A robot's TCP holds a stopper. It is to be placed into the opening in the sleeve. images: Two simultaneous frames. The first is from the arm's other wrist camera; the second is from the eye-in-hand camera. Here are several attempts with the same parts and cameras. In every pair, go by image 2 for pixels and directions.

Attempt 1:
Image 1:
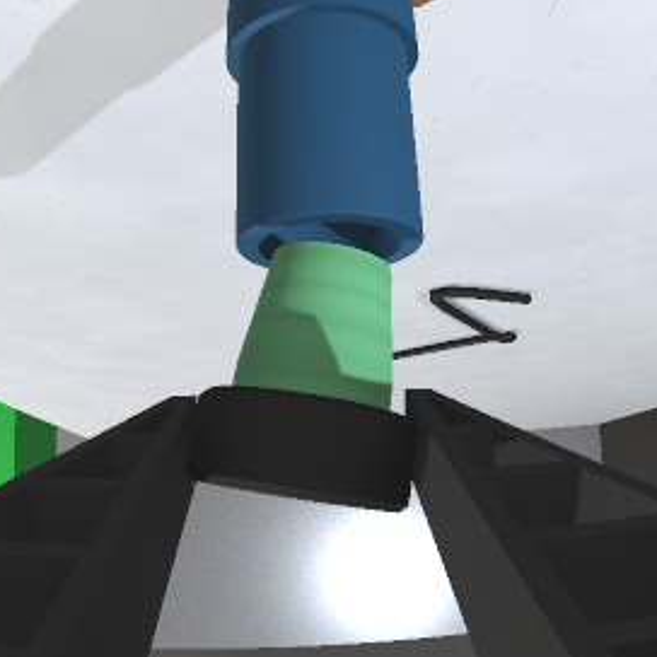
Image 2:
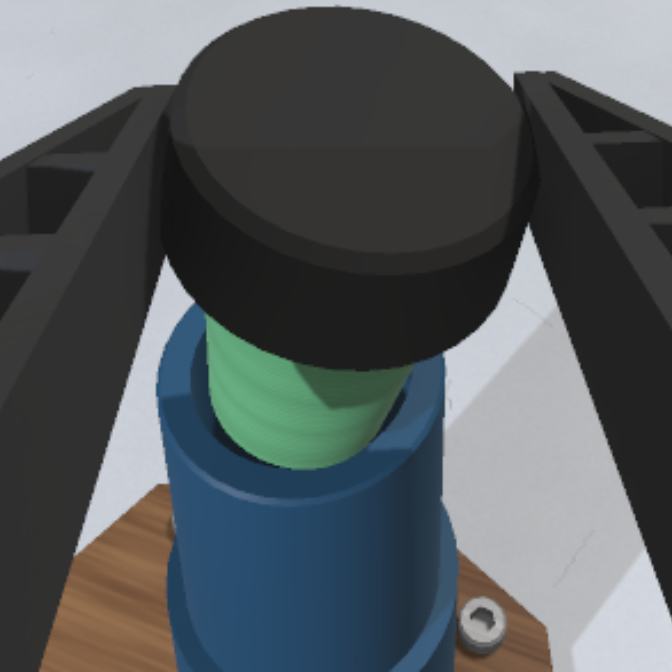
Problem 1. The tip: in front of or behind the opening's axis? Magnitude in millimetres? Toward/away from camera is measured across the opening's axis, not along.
in front, 5.2 mm

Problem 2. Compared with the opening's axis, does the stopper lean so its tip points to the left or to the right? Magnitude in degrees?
left, 11°

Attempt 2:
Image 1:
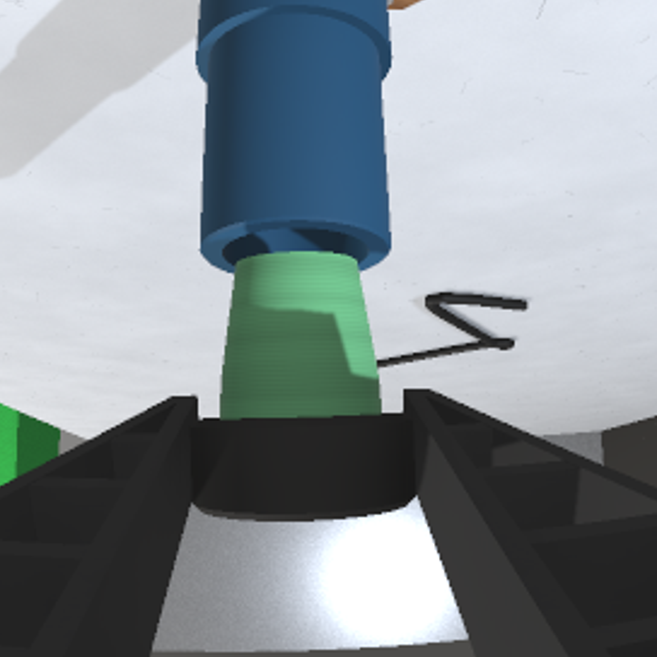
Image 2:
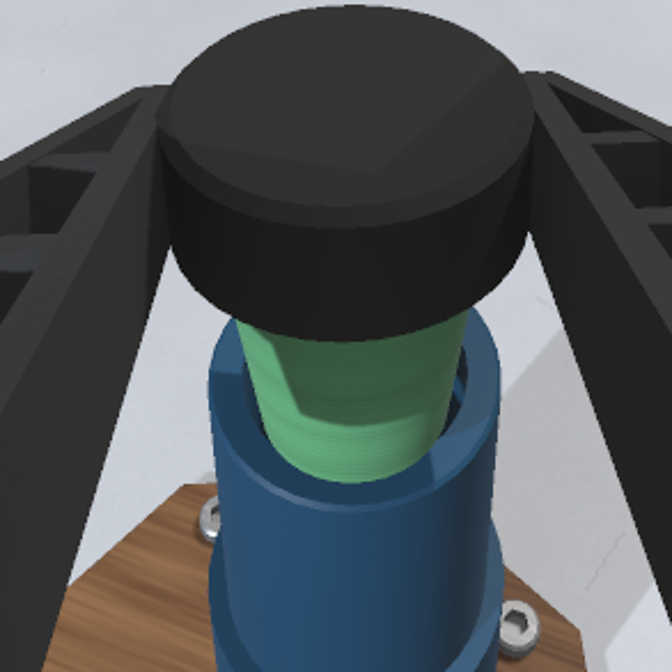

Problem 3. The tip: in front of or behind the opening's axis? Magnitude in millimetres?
in front, 6.2 mm

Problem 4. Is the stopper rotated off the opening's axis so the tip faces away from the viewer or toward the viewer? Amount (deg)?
toward, 7°

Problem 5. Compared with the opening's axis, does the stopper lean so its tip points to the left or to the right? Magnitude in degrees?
right, 1°

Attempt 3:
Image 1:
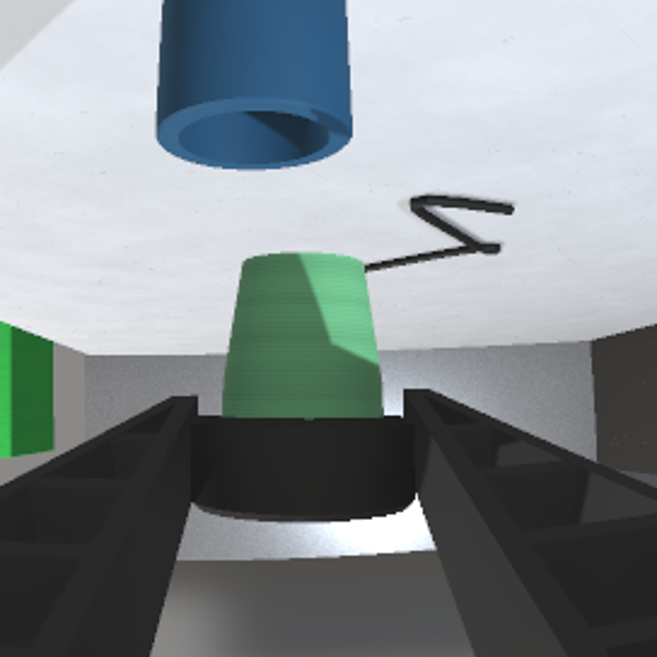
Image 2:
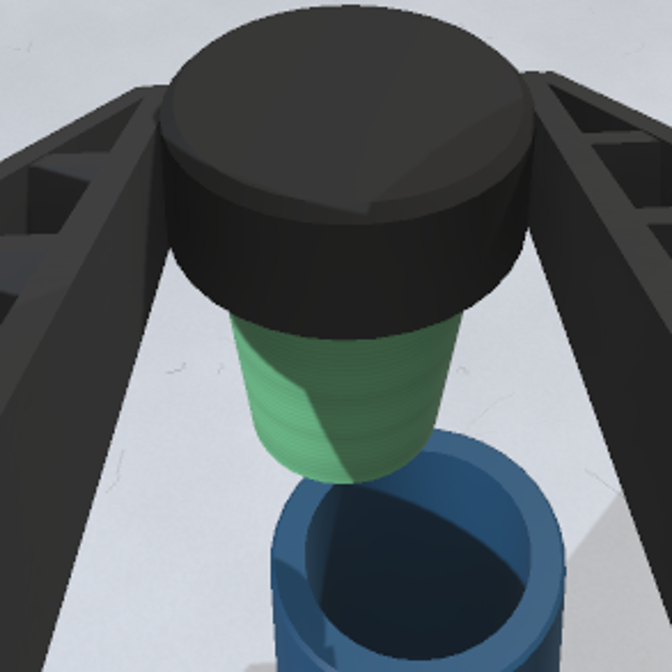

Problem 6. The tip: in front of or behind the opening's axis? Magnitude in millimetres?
behind, 0.3 mm

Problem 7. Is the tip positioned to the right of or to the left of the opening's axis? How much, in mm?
left, 6.3 mm

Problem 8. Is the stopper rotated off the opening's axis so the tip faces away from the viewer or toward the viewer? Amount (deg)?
toward, 1°

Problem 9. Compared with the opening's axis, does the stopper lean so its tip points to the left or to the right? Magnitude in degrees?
left, 2°

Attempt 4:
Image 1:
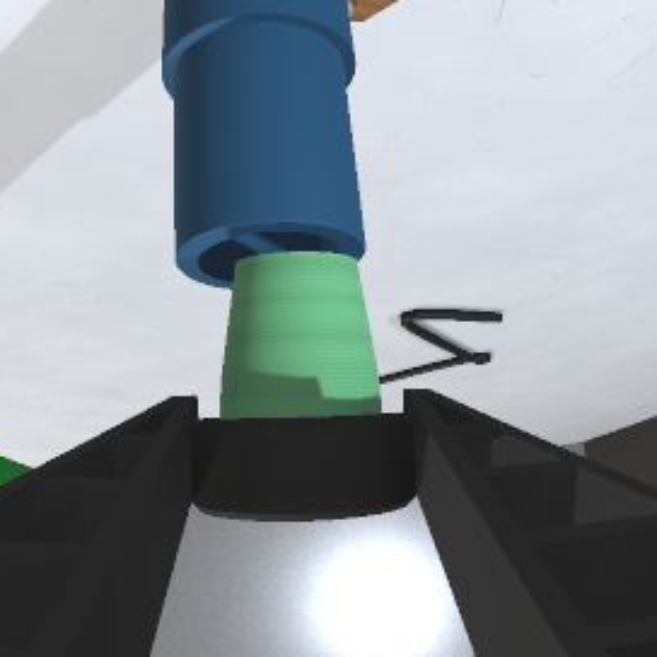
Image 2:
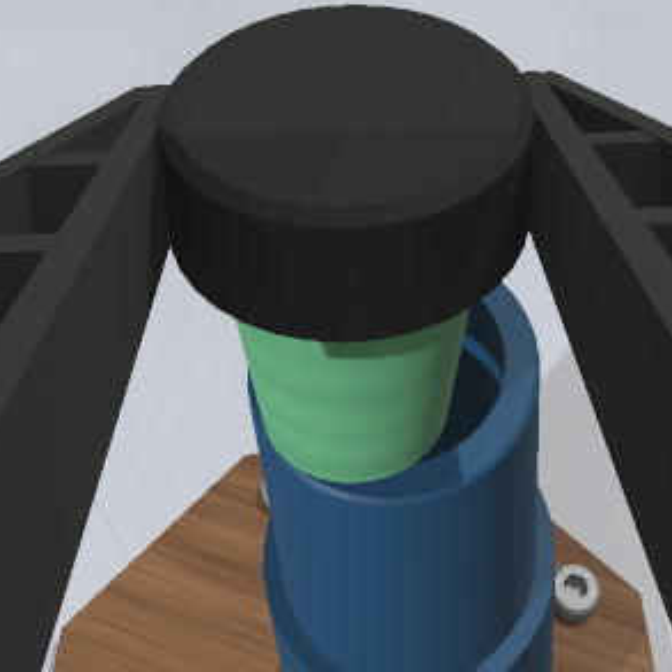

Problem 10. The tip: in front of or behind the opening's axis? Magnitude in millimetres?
in front, 6.2 mm

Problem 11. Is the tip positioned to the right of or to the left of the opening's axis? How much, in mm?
left, 3.8 mm

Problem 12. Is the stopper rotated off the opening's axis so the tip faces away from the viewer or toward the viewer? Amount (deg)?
toward, 9°

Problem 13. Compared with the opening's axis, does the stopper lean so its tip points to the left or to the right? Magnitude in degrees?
left, 3°
